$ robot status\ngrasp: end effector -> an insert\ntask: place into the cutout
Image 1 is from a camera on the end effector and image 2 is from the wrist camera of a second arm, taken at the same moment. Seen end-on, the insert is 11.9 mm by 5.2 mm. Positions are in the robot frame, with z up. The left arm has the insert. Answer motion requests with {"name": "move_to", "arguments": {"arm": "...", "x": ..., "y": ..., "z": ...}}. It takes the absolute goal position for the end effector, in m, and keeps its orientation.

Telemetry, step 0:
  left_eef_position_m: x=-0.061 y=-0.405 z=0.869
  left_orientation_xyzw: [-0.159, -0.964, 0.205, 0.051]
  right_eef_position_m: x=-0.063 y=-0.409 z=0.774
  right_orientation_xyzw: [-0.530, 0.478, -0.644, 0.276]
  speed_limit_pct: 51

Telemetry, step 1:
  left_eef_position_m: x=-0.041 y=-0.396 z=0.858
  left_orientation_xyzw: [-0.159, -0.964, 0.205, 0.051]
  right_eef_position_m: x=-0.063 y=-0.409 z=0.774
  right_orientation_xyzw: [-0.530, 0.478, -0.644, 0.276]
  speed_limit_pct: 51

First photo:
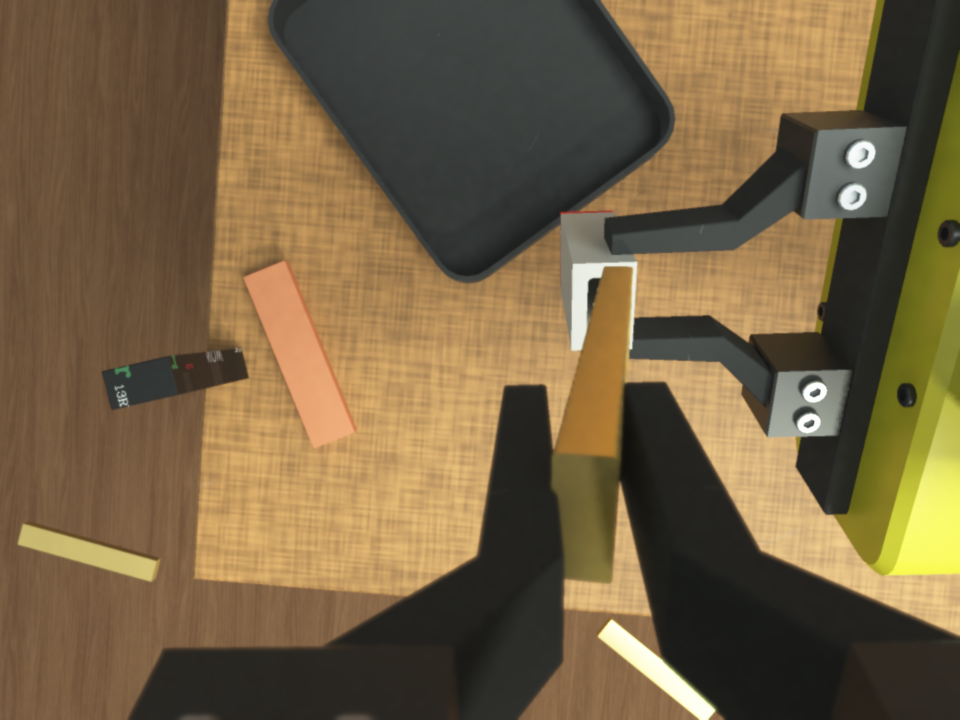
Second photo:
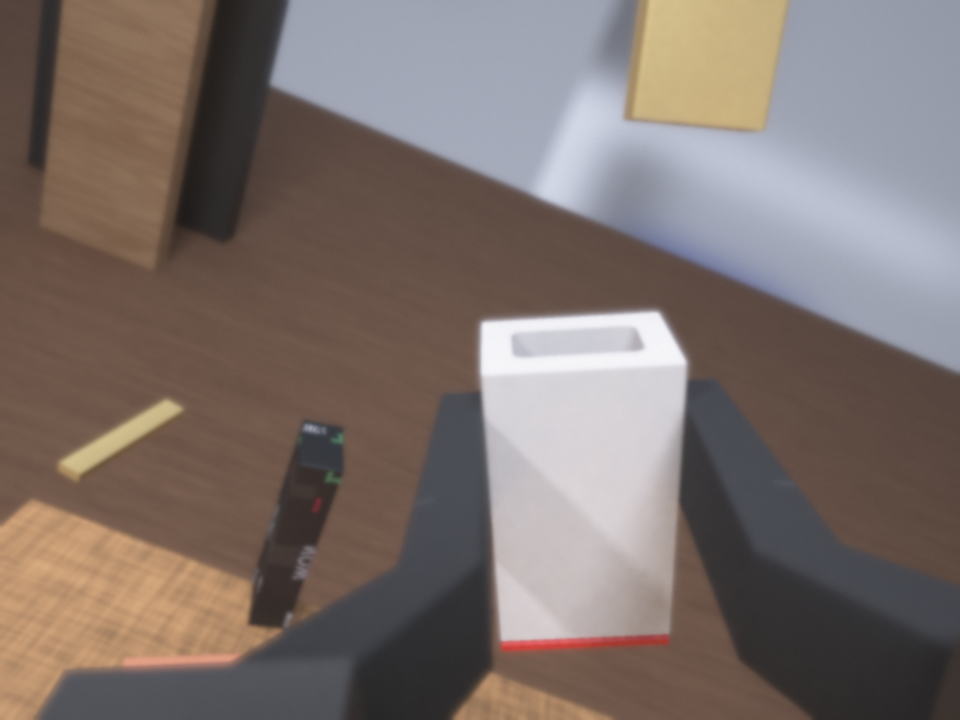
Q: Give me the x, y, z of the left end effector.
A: x=-0.041 y=-0.396 z=0.858
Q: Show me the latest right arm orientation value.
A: [-0.530, 0.478, -0.644, 0.276]
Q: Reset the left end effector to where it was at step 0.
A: {"name": "move_to", "arguments": {"arm": "left", "x": -0.061, "y": -0.405, "z": 0.869}}
